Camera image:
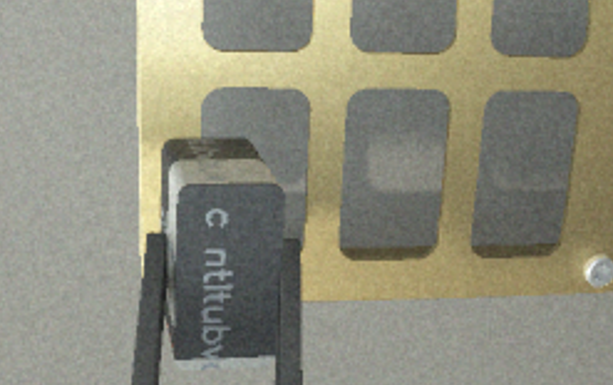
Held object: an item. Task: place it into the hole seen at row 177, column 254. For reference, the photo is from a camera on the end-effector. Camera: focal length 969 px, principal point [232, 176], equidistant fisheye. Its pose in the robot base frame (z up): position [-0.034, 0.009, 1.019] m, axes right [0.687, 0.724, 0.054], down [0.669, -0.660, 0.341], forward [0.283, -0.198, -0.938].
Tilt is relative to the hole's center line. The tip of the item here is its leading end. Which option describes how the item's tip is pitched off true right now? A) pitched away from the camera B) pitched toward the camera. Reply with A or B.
A
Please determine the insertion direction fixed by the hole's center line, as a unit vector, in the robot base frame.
[0.00, 0.00, -1.00]
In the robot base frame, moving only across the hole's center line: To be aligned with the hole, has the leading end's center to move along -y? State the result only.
No
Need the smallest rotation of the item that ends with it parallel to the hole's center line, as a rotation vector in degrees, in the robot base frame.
[6, -2, 0]
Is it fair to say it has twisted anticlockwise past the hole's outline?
No
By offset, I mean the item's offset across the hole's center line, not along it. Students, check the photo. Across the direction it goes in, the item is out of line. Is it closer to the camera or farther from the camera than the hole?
Farther
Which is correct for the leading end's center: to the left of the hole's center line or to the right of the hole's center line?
Left
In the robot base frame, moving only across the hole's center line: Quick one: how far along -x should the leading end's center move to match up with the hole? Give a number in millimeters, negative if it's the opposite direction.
-2.6
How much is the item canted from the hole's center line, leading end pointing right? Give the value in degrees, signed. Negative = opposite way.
-6
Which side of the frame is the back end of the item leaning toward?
Right
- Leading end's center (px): [205, 221]
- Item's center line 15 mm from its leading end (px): [218, 253]
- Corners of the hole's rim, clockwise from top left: [201, 87], [311, 87], [303, 261], [200, 262]
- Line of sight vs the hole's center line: 21°
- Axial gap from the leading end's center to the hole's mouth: 7.6 mm
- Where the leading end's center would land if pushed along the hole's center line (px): [204, 204]
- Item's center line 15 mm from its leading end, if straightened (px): [208, 257]
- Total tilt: 6°
